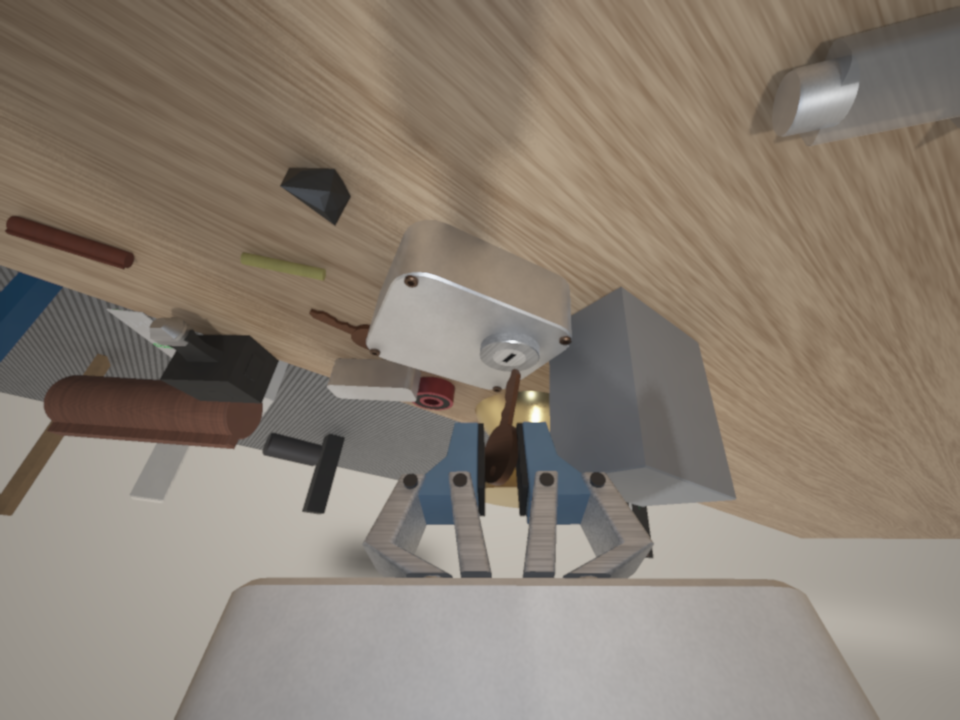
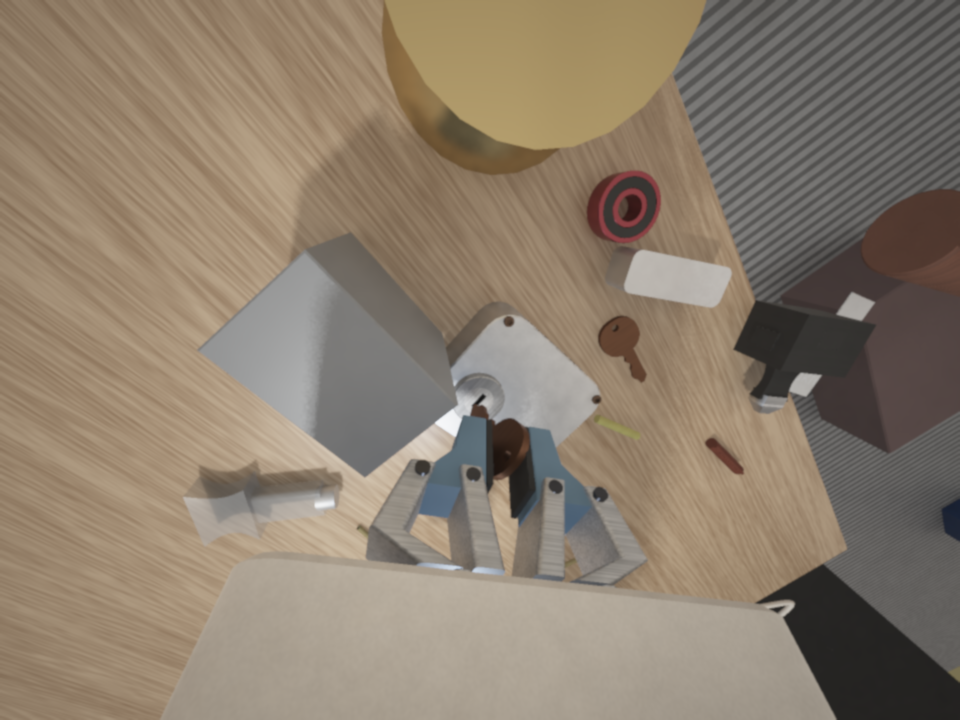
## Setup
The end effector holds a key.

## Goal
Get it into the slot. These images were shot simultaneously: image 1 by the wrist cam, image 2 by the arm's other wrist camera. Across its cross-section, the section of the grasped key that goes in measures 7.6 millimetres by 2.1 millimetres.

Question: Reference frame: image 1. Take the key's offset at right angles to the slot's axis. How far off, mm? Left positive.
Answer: -2.7 mm

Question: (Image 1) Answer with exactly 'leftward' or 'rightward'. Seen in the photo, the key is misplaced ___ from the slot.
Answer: rightward

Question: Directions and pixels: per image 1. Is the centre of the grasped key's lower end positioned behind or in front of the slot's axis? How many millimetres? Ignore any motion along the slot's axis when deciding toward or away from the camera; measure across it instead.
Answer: 0.1 mm in front

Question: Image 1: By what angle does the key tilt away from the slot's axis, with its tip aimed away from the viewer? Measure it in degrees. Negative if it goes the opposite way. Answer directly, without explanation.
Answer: -5

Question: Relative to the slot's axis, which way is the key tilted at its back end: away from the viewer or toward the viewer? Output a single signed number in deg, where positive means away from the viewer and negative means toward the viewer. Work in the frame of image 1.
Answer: +5

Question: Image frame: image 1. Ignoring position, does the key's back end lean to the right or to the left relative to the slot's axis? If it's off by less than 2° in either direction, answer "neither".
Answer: left

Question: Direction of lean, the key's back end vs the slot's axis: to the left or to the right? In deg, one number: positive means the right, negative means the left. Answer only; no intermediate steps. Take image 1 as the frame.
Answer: -7

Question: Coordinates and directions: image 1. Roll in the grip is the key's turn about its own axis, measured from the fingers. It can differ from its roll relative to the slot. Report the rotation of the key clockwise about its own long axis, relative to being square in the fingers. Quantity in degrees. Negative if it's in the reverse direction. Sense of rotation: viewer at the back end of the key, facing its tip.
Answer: +28
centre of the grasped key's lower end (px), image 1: [515, 370]
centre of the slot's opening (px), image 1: [509, 357]
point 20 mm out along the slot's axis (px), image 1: [506, 402]
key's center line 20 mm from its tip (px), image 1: [506, 417]
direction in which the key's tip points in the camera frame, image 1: [0.21, -0.90, 0.39]
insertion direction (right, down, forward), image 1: [0.09, -0.87, 0.48]
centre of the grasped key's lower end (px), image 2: [475, 406]
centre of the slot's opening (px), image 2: [478, 401]
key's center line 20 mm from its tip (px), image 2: [489, 428]
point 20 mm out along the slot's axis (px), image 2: [486, 424]
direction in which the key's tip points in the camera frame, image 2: [-0.29, -0.34, 0.90]
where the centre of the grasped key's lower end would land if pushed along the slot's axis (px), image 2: [473, 400]
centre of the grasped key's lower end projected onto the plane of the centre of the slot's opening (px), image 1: [515, 358]
